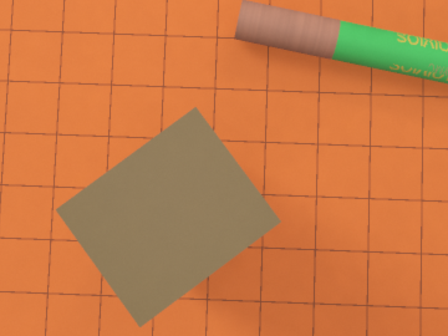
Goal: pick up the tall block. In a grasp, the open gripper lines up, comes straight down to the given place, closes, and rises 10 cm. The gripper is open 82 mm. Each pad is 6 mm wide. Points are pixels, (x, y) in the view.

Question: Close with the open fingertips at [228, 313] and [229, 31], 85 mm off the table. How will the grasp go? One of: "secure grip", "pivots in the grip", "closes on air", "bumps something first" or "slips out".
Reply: slips out
